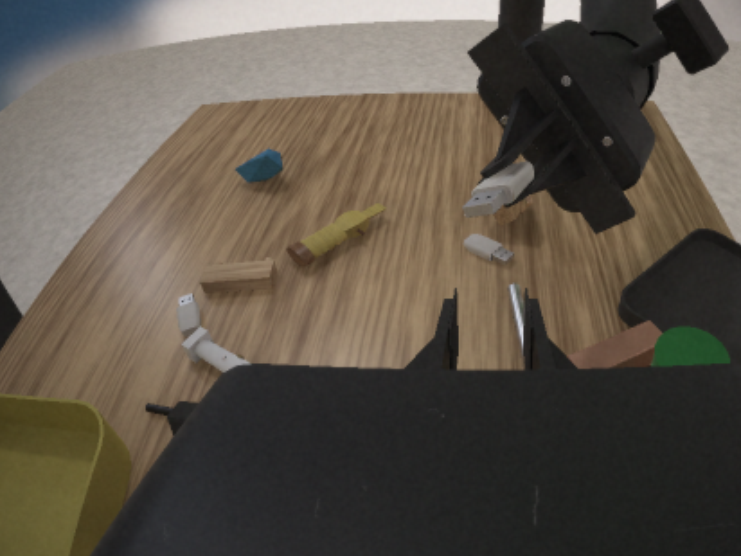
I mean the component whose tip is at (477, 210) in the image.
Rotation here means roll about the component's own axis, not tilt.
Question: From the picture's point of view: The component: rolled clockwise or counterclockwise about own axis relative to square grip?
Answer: clockwise

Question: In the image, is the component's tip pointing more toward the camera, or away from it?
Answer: toward
